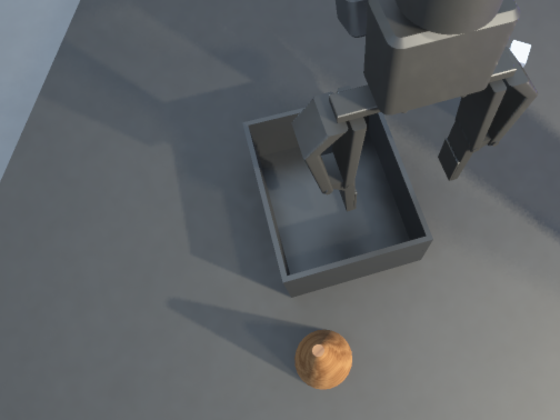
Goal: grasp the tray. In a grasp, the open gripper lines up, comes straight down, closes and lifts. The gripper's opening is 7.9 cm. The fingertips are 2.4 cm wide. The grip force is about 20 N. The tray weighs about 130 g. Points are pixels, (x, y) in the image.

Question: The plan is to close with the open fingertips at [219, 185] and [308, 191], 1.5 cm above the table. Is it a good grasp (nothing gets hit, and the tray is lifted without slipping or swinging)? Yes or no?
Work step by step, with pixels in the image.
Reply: Way in: clear.
The fingers overlap it by 3.7 cm from their tips.
Width at the pads: 1.2 cm
Once gripped, the pads press on it head-on.
Weight: about 130 g
Center of mass: [333, 196], 6.2 cm horizontally from the middle of where it's gripped
The pads can hold that.
Answer: Yes
